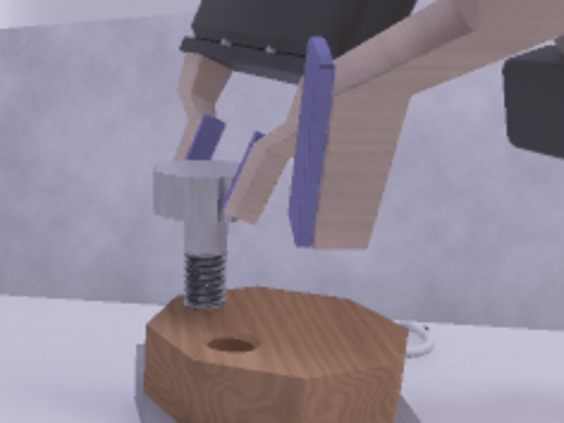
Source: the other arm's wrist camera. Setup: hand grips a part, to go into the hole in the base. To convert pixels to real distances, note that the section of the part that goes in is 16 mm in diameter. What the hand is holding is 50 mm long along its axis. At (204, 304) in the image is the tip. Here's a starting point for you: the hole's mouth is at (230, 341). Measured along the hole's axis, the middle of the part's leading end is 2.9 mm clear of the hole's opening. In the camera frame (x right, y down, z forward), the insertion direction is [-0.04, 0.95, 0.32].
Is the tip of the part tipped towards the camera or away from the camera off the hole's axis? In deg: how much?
Towards, 1 deg
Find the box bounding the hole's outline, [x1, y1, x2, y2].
[206, 332, 255, 350]
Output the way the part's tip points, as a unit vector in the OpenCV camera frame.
[0.00, 0.95, 0.30]
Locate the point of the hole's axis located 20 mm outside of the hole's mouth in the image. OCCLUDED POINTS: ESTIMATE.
(234, 284)
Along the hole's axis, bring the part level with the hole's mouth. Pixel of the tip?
(204, 311)
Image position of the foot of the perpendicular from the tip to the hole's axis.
(231, 333)
